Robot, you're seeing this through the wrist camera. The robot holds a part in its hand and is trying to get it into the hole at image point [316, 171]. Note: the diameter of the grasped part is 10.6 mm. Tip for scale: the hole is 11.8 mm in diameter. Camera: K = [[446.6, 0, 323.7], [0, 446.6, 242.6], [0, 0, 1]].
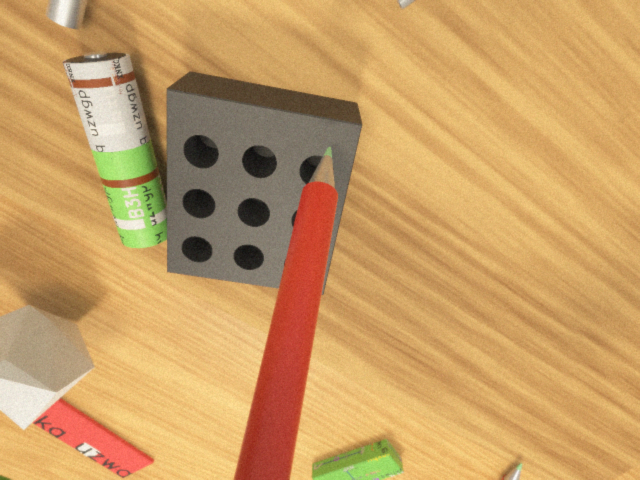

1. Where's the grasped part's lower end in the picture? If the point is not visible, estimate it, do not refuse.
(329,148)
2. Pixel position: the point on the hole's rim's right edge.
(333,172)
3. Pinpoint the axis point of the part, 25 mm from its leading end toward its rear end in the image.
(317,207)
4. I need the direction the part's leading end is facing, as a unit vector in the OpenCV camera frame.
[0.14, -0.79, 0.59]
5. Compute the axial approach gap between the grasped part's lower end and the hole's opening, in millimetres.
7.7 mm
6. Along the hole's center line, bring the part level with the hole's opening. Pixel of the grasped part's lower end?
(329,140)
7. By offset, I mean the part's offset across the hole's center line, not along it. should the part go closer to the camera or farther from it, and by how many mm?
farther from the camera, 11.2 mm
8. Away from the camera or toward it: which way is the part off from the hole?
toward
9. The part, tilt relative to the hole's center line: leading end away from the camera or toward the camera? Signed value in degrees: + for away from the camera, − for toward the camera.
-22
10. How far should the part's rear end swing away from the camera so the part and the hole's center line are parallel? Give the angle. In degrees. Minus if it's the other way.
-22
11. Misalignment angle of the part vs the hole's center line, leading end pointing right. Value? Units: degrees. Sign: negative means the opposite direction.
8
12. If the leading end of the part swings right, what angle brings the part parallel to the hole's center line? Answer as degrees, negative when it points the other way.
-8
